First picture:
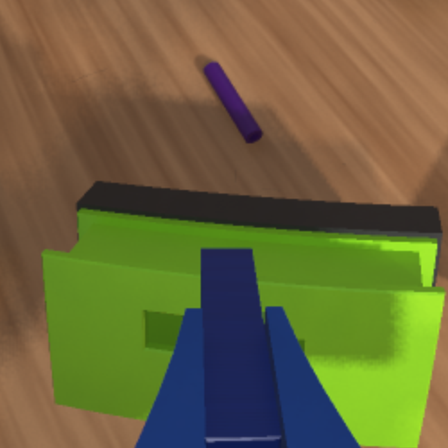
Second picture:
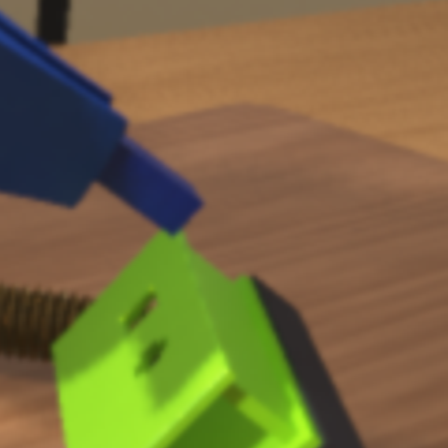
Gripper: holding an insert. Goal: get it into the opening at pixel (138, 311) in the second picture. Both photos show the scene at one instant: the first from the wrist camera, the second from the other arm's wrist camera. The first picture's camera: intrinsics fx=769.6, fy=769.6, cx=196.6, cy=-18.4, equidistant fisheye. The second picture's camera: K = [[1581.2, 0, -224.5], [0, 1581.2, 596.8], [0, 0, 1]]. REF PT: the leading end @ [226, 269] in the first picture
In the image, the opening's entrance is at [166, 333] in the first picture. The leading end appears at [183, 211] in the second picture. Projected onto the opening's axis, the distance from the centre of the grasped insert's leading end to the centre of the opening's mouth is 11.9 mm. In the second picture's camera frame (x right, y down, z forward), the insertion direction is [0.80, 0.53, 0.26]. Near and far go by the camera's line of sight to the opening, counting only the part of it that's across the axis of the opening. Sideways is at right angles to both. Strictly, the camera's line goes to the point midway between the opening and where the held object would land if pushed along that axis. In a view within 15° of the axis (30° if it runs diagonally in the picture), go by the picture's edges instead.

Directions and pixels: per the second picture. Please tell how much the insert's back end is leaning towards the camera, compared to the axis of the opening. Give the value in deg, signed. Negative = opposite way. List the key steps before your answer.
If it were straight, the insert would be seen about 71° from end-on
It's seen about 59° from end-on
Its back end leans 71 - 59 = 12° closer to the camera, so its leading end points farther from the camera
Answer: 12
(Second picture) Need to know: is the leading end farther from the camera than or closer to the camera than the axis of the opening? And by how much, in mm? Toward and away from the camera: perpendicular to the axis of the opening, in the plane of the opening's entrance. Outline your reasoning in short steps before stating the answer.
The second picture: leading end at [183, 211], opening at [138, 311]
The first picture: leading end at [226, 269], opening at [166, 333]
Let g be the gap along the axis, d the offset away from the second picture's camera, and s the offset downward in the second picture
s ≈ -19.4 mm
In the second picture it looks 5.1 mm out along the axis: 0.94 g + 0.34 d + 0.01 s = 5.1
In the first picture it looks 4.3 mm across the axis (right is positive): -0.84 d + 0.54 s = 4.3
Solving: g = 12.0 mm, d = -17.6 mm
Answer: closer, 17.6 mm
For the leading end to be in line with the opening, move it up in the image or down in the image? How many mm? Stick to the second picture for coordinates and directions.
down, 19.4 mm
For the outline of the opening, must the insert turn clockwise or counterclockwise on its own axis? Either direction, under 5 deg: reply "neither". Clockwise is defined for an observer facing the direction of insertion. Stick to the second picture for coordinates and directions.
neither
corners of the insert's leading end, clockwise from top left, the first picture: [200, 247], [251, 247], [250, 290], [200, 291]
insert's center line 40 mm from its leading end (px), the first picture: [239, 432]
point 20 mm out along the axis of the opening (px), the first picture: [136, 395]
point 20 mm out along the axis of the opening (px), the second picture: [62, 252]
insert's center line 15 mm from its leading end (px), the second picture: [125, 169]
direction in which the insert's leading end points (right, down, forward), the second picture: [0.80, 0.40, 0.44]
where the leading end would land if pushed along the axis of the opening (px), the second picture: [230, 249]
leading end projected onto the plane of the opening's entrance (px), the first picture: [238, 237]
